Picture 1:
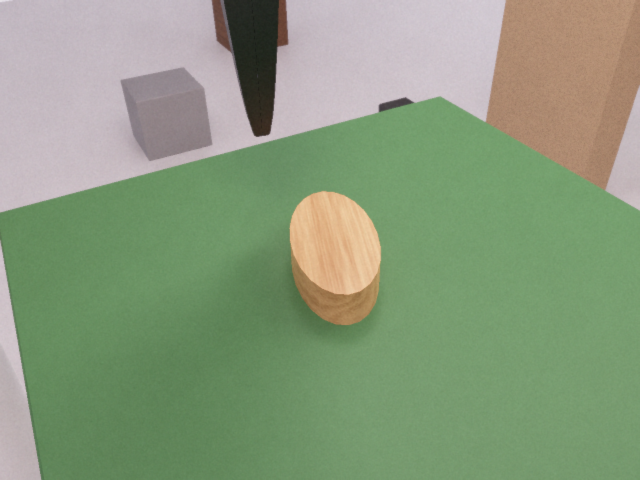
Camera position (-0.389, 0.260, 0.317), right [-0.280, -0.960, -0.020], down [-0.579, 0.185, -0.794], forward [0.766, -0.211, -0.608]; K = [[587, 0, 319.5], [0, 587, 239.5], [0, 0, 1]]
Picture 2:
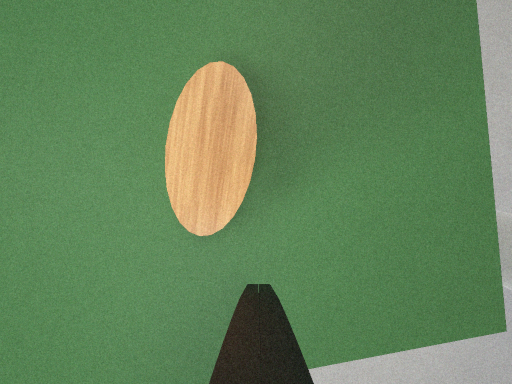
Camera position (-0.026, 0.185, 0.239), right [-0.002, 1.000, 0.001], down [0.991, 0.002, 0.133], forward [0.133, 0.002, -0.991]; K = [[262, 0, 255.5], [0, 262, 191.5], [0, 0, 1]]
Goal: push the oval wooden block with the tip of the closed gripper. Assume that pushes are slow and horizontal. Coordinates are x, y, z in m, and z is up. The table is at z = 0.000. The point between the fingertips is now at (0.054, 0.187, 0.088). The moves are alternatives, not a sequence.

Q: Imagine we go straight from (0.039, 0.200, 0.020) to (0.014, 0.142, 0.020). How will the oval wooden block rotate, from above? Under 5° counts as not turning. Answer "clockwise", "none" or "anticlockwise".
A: clockwise

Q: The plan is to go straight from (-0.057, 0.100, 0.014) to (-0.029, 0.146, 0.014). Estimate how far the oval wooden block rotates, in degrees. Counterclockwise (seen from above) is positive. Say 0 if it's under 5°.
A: 0

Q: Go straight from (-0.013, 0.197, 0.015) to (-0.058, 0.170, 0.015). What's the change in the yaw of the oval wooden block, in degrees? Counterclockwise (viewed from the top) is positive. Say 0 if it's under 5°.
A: 25

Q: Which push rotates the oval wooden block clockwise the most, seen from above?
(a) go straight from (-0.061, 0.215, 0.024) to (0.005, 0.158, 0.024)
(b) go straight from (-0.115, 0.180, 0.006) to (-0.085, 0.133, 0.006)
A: (a)

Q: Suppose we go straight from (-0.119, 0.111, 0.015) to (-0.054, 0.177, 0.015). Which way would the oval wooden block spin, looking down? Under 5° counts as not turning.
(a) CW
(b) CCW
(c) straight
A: a

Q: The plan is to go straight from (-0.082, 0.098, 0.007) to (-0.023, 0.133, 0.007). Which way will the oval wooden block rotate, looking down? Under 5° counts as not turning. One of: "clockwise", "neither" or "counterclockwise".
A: counterclockwise

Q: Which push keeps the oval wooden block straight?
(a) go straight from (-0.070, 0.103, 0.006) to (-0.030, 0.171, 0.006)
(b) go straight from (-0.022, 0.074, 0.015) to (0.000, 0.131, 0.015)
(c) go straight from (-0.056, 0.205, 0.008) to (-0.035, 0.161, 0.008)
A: (c)

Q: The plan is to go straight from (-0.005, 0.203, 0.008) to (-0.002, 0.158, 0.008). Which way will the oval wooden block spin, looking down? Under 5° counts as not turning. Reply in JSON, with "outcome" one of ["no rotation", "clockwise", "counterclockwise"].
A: {"outcome": "clockwise"}

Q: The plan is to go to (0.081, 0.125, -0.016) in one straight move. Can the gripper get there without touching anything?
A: No

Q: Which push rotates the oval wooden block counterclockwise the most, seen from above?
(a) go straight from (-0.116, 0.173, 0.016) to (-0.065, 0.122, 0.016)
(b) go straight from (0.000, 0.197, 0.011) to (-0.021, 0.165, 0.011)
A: (a)
